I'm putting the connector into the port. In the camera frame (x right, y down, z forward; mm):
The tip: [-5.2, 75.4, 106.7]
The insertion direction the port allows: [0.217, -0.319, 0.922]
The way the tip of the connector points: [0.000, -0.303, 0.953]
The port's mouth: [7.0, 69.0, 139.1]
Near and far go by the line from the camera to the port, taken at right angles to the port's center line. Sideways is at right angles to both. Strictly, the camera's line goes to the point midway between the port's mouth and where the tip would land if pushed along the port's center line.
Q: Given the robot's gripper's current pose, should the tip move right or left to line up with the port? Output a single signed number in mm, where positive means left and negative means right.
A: -5.5
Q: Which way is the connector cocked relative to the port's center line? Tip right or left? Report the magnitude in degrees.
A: Left, 12 deg
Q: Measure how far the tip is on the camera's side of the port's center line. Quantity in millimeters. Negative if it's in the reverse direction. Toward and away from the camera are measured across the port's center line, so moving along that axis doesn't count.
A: 3.7
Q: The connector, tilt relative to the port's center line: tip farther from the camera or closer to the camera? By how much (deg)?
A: Farther, 4 deg
